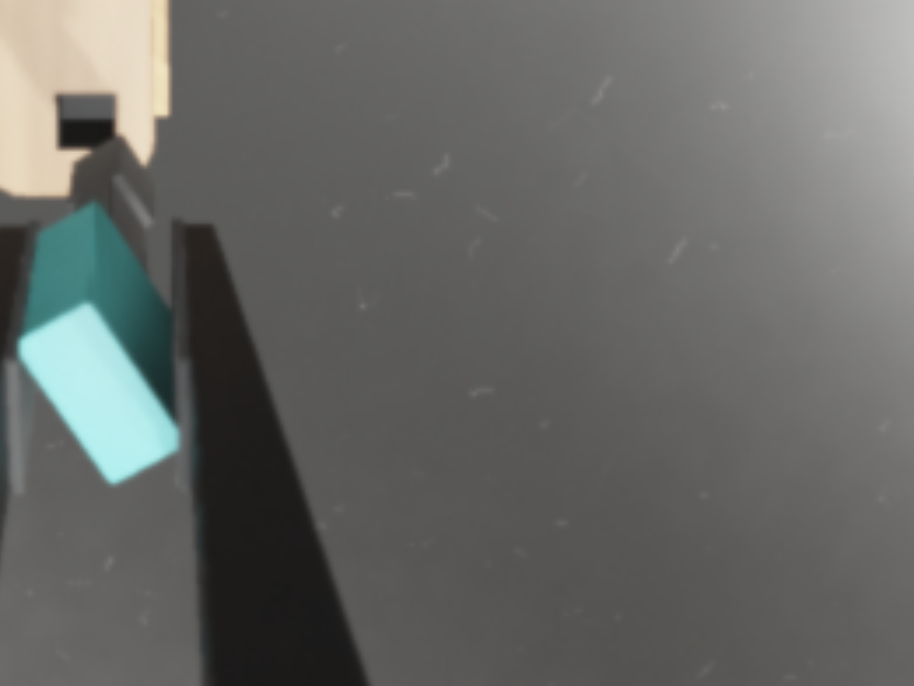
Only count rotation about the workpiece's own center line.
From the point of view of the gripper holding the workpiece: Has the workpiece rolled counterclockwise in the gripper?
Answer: Yes

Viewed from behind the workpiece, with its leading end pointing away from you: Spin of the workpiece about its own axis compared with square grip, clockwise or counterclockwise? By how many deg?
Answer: 31° counterclockwise
